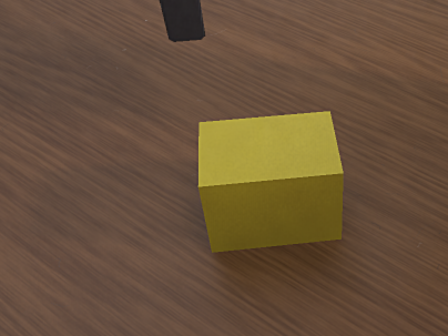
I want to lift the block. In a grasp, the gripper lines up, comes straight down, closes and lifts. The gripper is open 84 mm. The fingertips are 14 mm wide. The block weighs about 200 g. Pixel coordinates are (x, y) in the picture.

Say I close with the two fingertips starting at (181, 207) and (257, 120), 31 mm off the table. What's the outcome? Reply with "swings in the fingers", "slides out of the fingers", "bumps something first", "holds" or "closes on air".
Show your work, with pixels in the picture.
Way in: clear.
The fingers overlap it by 25 mm from their tips.
They meet a corner or a slope.
That's too steep for friction to hold.
Answer: slides out of the fingers
